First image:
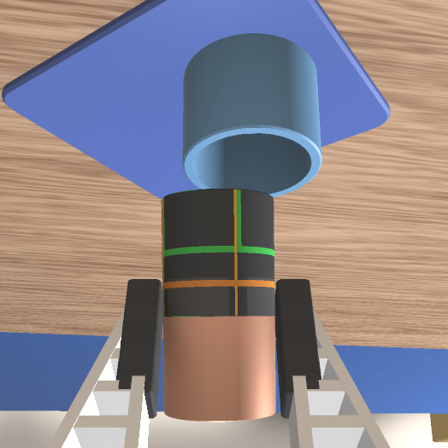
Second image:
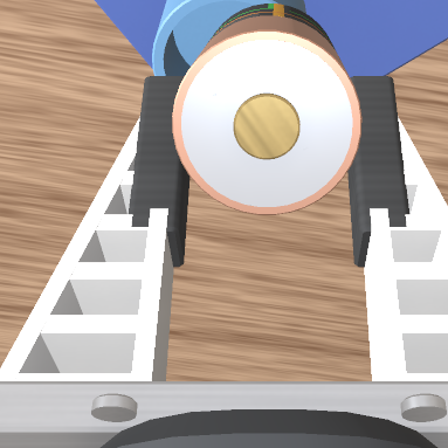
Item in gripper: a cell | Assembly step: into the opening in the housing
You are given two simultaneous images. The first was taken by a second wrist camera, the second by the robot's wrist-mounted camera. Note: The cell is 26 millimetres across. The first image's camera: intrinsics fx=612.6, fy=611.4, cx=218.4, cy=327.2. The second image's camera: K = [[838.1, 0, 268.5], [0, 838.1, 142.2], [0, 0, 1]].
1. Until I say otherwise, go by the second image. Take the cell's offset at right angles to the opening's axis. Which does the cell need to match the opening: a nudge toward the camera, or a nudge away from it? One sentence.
It needs a nudge away from the camera.
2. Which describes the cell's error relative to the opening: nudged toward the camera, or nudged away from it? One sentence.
It's nudged toward the camera.
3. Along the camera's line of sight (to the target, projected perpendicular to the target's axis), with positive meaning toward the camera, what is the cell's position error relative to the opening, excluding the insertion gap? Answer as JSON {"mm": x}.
{"mm": 3}
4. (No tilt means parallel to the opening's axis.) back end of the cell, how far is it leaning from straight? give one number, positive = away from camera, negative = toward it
-17.3°
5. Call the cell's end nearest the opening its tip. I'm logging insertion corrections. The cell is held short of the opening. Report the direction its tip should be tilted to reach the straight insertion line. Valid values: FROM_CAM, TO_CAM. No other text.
TO_CAM
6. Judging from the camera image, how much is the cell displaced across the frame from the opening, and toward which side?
8 mm toward the right
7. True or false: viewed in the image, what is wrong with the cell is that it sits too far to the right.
True
